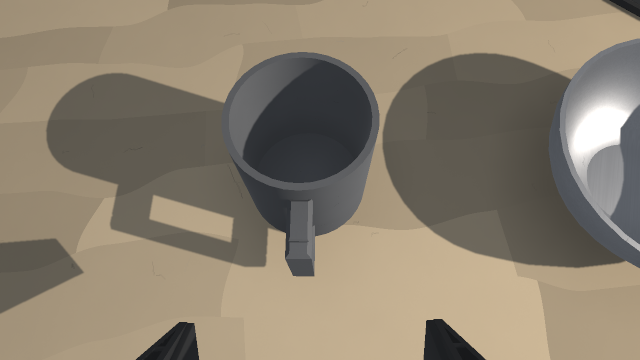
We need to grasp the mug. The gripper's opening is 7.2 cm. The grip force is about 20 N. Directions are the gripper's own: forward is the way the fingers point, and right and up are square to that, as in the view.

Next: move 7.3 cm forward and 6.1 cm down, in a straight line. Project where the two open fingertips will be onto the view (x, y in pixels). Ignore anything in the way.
(249, 345) and (384, 343)

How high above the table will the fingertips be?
1.9 cm

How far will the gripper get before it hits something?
All the way
